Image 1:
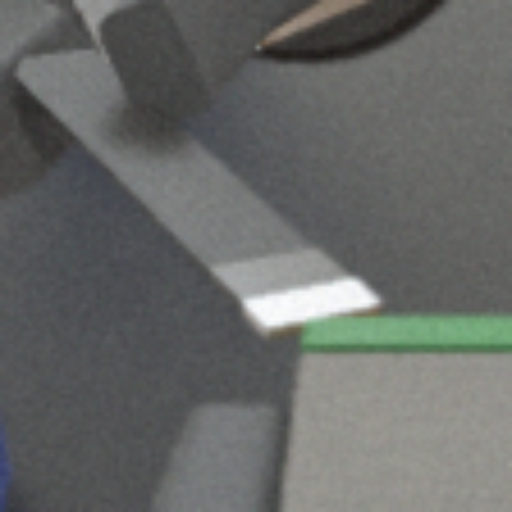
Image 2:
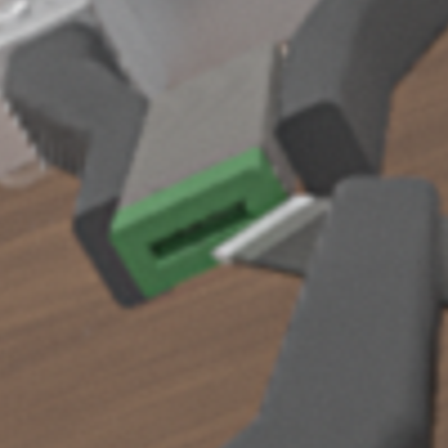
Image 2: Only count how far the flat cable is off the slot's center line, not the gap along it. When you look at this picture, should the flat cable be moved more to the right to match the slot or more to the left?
left
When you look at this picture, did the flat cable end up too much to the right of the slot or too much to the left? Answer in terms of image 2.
right
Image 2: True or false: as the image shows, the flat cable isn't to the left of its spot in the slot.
True
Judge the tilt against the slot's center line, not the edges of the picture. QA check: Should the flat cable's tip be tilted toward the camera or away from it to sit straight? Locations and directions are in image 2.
The tip should be tilted 22.9° toward the camera.
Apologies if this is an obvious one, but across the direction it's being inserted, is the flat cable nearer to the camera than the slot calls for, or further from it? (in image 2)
nearer
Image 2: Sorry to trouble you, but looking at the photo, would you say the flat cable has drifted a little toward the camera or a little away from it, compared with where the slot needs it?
toward
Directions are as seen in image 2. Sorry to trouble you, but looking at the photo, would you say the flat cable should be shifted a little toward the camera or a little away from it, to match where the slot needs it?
away
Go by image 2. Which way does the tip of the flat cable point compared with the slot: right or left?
Left
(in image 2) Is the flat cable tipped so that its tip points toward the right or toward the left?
Its tip points toward the left.
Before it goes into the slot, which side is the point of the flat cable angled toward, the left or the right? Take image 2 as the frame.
It's angled toward the left.
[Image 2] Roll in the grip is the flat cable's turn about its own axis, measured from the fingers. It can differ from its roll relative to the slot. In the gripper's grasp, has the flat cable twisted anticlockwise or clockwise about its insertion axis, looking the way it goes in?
Anticlockwise
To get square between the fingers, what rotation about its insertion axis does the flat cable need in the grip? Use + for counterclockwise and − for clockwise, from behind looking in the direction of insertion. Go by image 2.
-30.5°
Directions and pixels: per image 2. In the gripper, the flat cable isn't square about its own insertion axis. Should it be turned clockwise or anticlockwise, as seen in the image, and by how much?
clockwise, 30.5°
